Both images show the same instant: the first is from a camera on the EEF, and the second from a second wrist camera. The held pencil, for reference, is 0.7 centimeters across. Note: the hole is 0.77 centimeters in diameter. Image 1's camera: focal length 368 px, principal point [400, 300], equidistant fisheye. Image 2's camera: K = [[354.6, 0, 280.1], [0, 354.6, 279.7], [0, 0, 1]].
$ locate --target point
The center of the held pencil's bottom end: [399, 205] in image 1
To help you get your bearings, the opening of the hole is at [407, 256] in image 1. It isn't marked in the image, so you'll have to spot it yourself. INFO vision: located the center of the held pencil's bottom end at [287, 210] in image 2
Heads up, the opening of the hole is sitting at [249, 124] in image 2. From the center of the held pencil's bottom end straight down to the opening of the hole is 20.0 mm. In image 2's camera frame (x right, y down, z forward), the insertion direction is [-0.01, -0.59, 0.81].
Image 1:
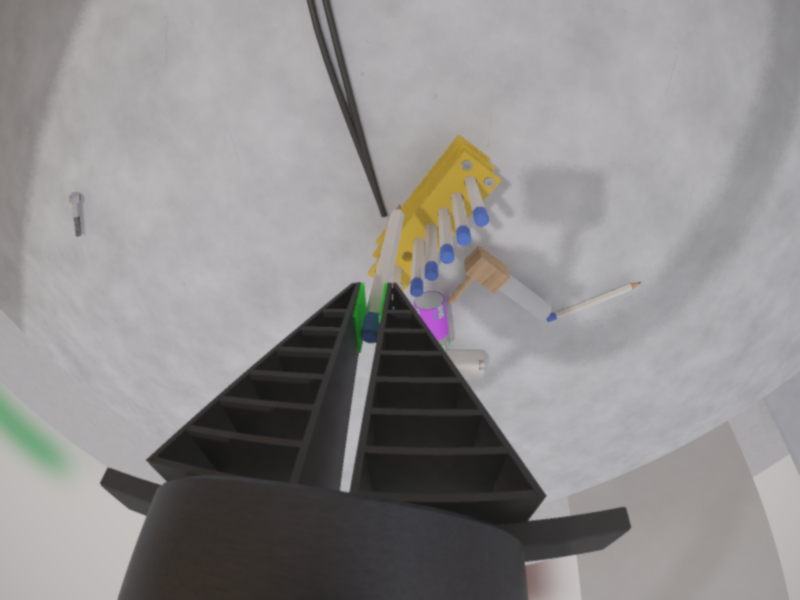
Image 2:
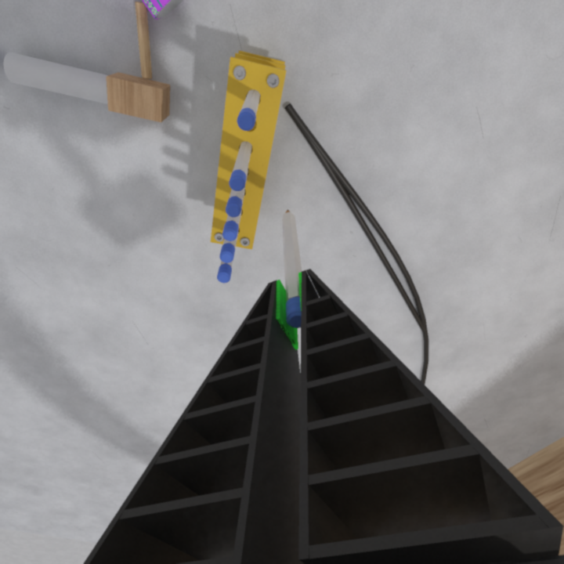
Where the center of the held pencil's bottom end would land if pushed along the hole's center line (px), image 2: [287, 195]
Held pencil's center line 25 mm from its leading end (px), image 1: [394, 228]

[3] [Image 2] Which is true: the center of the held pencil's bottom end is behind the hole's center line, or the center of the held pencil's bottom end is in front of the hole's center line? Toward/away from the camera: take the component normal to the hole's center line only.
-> Behind

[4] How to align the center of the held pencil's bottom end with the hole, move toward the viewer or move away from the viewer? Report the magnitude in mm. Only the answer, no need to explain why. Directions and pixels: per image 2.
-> 38.3 mm toward

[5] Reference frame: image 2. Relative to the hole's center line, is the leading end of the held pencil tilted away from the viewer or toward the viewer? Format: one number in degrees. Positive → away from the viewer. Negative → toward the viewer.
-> 4
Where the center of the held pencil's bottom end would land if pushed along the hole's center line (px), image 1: [402, 192]
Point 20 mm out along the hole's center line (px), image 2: [246, 134]
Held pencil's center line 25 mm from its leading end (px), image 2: [289, 228]

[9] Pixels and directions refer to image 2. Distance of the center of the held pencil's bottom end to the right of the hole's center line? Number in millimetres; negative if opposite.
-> 23.6

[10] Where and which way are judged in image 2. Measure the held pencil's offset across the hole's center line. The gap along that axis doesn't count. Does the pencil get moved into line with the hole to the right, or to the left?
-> left

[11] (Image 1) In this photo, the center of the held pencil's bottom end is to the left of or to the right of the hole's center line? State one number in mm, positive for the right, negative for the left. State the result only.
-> -8.5
